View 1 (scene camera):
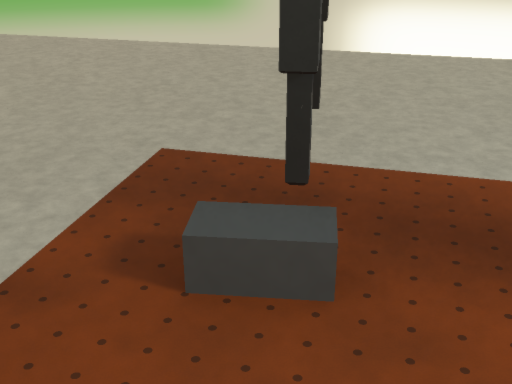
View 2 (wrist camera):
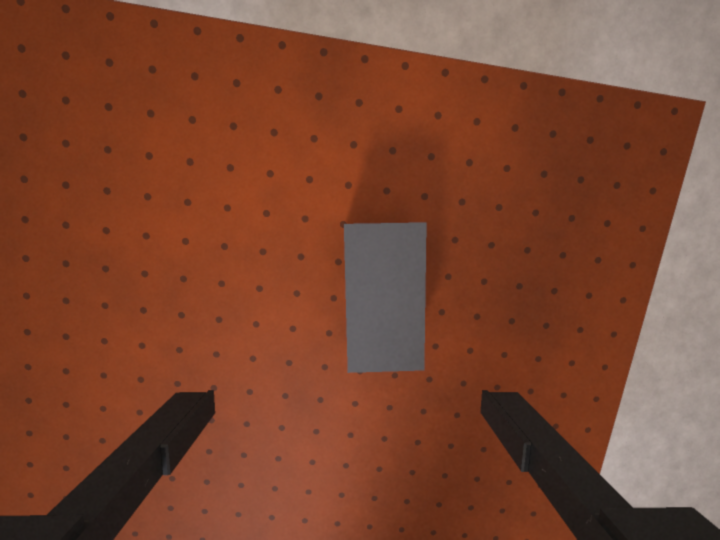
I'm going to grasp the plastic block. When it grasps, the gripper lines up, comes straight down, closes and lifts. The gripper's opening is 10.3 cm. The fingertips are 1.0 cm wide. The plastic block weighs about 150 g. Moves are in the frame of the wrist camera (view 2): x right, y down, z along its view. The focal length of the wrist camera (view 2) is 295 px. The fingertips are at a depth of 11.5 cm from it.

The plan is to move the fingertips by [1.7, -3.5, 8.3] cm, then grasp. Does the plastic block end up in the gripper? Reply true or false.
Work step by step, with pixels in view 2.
Open fingertips: [302, 293] and [456, 294]
Their height above the table: 1.4 cm
Way in: clear.
The fingers overlap it by 2.6 cm from their tips.
Width at the pads: 4.6 cm
Once gripped, the pads press on it head-on.
Weight: about 150 g
Center of mass: [382, 292], 0.3 cm horizontally from the middle of where it's gripped
The pads can hold that.
Answer: true
